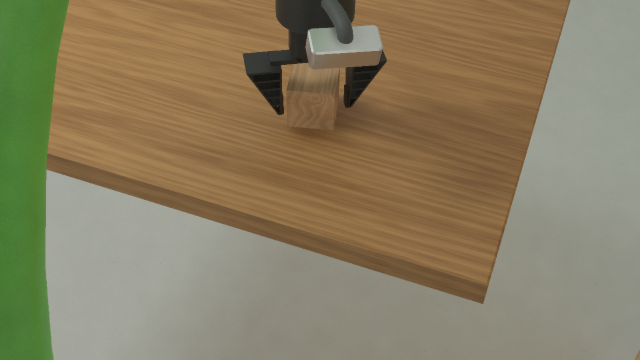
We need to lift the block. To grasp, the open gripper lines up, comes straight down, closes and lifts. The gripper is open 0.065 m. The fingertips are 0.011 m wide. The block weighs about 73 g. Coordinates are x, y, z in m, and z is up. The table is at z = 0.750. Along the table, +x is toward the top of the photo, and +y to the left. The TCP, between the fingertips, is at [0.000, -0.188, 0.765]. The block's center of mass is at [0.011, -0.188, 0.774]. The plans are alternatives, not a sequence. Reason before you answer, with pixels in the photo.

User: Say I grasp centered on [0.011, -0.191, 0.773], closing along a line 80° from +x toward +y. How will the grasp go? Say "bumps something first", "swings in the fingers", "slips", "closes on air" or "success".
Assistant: Open fingertips: [286, 92] and [347, 99]
Their height above the table: 0.023 m
Way in: clear.
The fingers overlap it by 0.025 m from their tips.
Width at the pads: 0.049 m
Once gripped, the pads press on it head-on.
Weight: about 73 g
Center of mass: [313, 95], 0.001 m horizontally from the middle of where it's gripped
The pads can hold that.
Answer: success

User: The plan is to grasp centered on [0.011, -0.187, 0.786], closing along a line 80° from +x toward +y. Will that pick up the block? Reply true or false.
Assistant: Open fingertips: [282, 81] and [344, 88]
Their height above the table: 0.036 m
Way in: clear.
The fingers overlap it by 0.011 m from their tips.
Width at the pads: 0.049 m
Once gripped, the pads press on it head-on.
Weight: about 73 g
Center of mass: [313, 95], 0.001 m horizontally from the middle of where it's gripped
The pads can hold that.
Answer: true

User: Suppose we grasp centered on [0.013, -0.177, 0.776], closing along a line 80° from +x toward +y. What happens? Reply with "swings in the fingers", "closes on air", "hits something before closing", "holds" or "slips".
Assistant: Open fingertips: [272, 88] and [333, 95]
Their height above the table: 0.026 m
Way in: a finger hits the block at [336, 76].
Answer: hits something before closing

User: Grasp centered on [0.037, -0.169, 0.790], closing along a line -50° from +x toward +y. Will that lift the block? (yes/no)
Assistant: Open fingertips: [272, 78] and [320, 55]
Their height above the table: 0.040 m
Way in: clear.
The fingers overlap it by 0.007 m from their tips.
They meet a corner or a slope.
That's too steep for friction to hold.
Answer: no

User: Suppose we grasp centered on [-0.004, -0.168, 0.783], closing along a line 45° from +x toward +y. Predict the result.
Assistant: Open fingertips: [272, 83] and [316, 111]
Their height above the table: 0.033 m
Way in: clear.
The fingers overlap it by 0.015 m from their tips.
They meet a corner or a slope.
That's too steep for friction to hold.
Answer: It slips out as the fingers close.

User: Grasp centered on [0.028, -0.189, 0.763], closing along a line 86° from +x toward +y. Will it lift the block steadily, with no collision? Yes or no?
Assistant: Open fingertips: [284, 91] and [344, 95]
Their height above the table: 0.013 m
Way in: clear.
The fingers overlap it by 0.035 m from their tips.
Width at the pads: 0.048 m
Once gripped, the pads press on it head-on.
Weight: about 73 g
Center of mass: [313, 95], 0.017 m horizontally from the middle of where it's gripped
The pads can hold that.
Answer: Yes
